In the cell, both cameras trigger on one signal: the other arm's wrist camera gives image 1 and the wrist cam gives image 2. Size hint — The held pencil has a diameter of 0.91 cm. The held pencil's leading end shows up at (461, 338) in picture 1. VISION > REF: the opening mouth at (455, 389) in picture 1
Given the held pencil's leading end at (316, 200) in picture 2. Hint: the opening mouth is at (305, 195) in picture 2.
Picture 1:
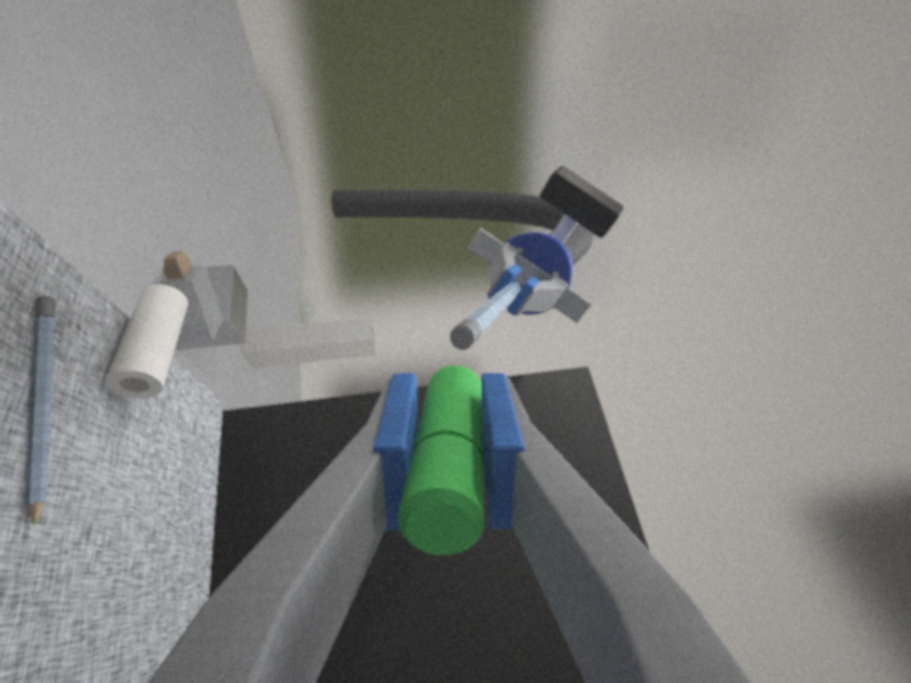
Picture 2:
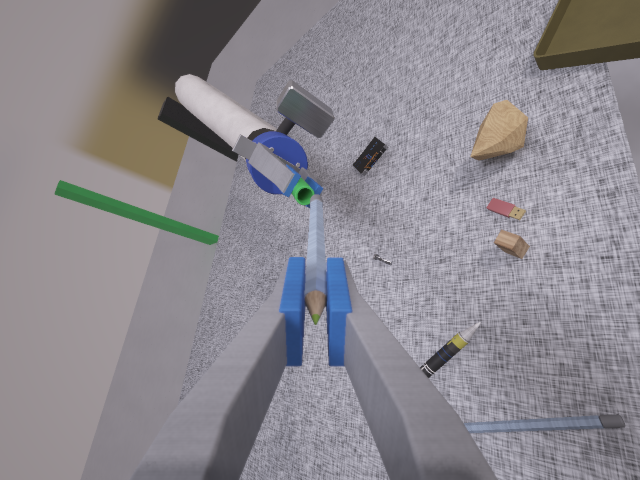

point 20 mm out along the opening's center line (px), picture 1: (458, 361)
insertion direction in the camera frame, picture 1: [-0.05, 0.38, -0.92]
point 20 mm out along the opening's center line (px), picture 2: (310, 202)
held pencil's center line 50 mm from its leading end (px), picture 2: (316, 223)
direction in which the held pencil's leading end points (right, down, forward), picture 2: [-0.01, -0.39, 0.92]
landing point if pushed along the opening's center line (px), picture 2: (307, 190)
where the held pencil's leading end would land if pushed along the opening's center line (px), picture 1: (457, 374)

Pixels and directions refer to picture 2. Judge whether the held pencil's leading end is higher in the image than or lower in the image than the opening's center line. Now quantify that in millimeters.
higher, 4 mm

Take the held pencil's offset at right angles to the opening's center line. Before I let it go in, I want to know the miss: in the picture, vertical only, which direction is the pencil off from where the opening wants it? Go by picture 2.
Up

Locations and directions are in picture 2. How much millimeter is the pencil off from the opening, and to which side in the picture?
2 mm to the right

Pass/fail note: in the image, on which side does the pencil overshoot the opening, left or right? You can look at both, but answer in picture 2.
Right

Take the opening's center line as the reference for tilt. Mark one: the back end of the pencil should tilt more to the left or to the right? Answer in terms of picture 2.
right
